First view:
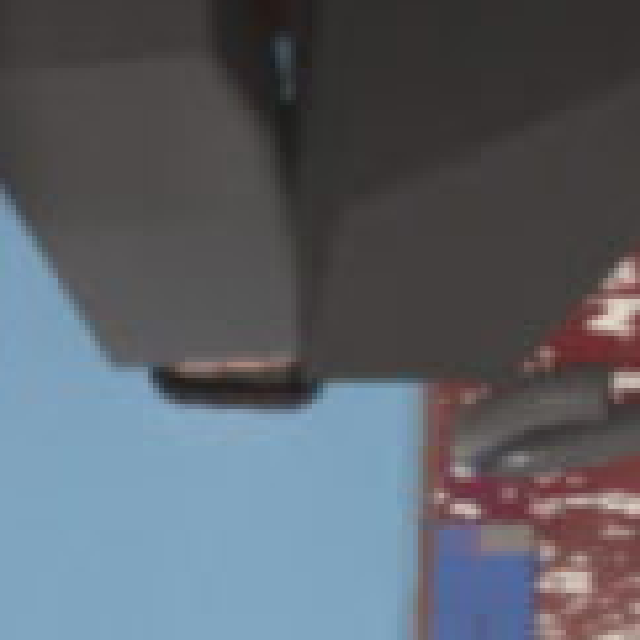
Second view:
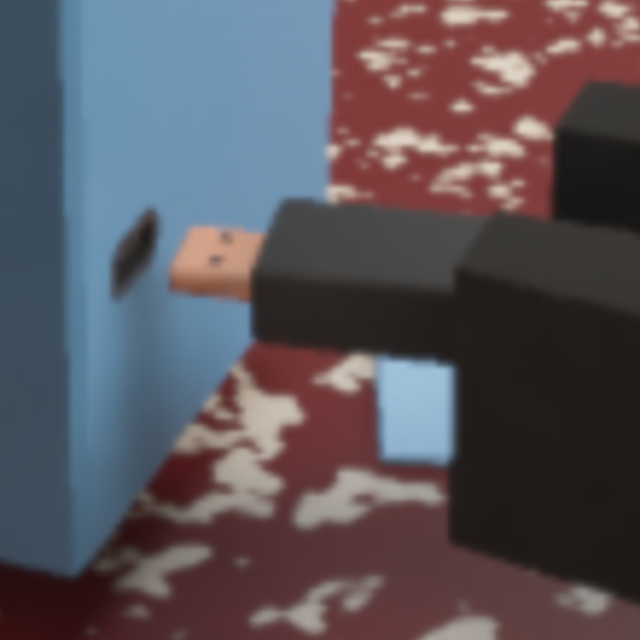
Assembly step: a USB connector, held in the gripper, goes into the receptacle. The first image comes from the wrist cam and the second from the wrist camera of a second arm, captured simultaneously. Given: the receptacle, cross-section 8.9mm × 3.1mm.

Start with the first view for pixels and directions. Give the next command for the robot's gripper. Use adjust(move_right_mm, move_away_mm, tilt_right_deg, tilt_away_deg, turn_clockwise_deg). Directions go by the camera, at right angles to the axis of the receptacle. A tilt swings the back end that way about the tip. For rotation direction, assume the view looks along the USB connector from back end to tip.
adjust(0.2, 0.1, 6, -1, 5)
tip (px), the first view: (232, 349)
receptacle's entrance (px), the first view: (237, 368)
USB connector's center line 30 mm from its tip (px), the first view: (139, 118)
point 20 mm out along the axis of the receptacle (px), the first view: (225, 241)
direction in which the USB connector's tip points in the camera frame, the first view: [0.18, 0.33, 0.93]
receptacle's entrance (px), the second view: (134, 253)
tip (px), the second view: (180, 258)
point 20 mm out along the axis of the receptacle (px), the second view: (378, 292)
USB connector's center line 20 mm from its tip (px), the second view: (433, 286)
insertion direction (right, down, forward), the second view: [-0.90, -0.14, 0.41]
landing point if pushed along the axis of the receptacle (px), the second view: (135, 251)
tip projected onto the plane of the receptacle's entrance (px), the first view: (234, 369)

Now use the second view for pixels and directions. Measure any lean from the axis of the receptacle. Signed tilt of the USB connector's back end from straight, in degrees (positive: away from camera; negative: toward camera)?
+5°
